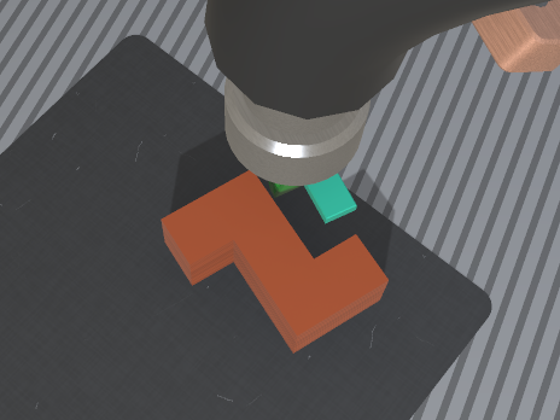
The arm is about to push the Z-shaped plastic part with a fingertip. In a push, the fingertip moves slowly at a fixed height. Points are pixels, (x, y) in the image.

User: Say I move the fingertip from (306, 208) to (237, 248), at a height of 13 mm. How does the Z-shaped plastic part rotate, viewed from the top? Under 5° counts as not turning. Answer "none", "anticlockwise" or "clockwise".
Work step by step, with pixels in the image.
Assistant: In the image, it goes mostly left.
The center of mass is at (272, 260).
The push's line passes above the center of mass.
Pushing left, above the center of mass, turns it counterclockwise.
Answer: anticlockwise
